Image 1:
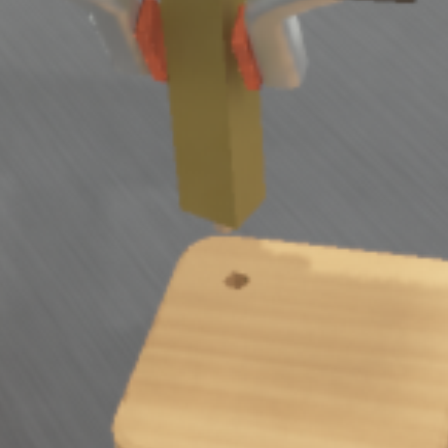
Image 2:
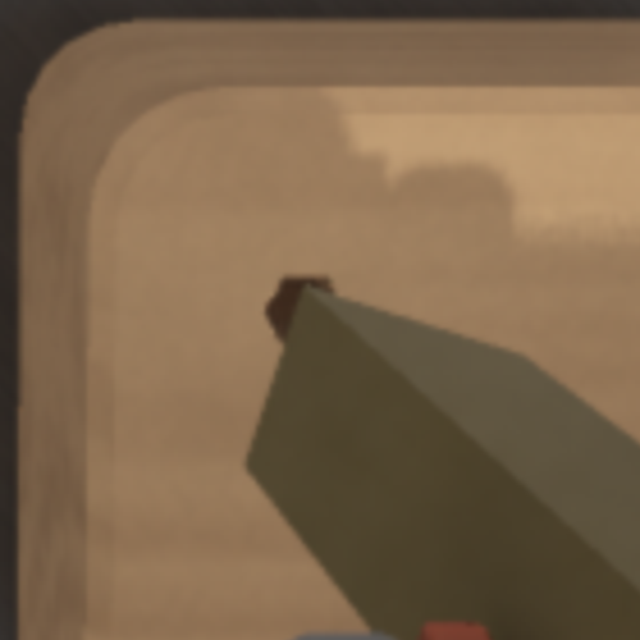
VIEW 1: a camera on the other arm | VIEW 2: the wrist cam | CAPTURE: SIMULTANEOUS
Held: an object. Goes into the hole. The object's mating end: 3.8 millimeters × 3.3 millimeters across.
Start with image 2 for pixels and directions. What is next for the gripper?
Twist the object 18 degrees counterclockwise, as seen from its tail end. Shift the object 1.3 mm right. Then guide it straight in.
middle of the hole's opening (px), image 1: (236, 280)
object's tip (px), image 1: (224, 226)
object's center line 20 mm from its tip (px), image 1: (216, 124)
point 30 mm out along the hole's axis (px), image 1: (223, 132)
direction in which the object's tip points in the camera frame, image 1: [0.08, 0.70, 0.71]
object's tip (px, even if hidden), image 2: (350, 377)
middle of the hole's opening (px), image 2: (305, 313)
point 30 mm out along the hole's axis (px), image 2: (544, 550)
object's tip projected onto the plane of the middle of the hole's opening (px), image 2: (281, 307)
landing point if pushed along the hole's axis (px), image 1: (229, 278)
